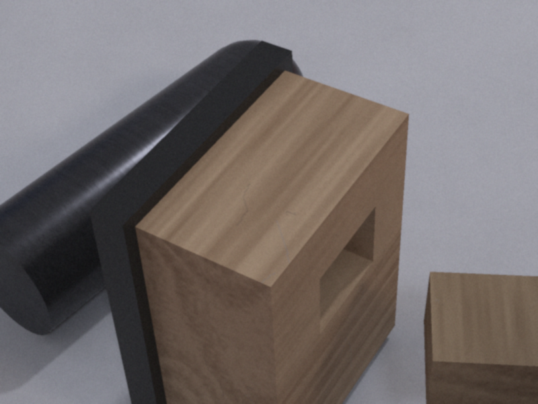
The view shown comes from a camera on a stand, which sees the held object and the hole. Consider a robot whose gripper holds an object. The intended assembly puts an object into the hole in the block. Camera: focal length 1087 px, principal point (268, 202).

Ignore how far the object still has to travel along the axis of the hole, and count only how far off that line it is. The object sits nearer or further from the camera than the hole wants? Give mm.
Further, 2.9 mm.
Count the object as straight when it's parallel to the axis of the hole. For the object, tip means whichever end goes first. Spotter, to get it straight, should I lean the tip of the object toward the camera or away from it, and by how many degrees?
Away from the camera, 18°
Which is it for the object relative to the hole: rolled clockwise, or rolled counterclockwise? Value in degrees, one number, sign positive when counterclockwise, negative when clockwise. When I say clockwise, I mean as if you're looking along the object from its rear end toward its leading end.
1
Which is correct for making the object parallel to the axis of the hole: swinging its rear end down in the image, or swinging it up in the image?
Down
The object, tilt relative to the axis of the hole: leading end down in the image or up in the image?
Down
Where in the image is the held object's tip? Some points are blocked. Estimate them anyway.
(428, 339)
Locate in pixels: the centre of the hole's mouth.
(347, 269)
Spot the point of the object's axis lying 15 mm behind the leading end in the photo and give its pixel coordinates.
(509, 343)
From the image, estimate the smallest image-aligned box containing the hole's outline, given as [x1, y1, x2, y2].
[319, 206, 375, 334]
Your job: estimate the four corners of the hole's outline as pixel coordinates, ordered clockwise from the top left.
(375, 206), (373, 261), (320, 334), (319, 279)
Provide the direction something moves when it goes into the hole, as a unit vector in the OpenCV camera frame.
[-0.85, -0.35, 0.40]
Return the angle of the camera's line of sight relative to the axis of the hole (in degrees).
72°
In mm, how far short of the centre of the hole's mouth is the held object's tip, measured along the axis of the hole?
18.8 mm
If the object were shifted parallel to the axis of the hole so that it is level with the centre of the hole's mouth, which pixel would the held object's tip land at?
(339, 300)
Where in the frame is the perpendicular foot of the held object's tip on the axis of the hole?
(437, 307)
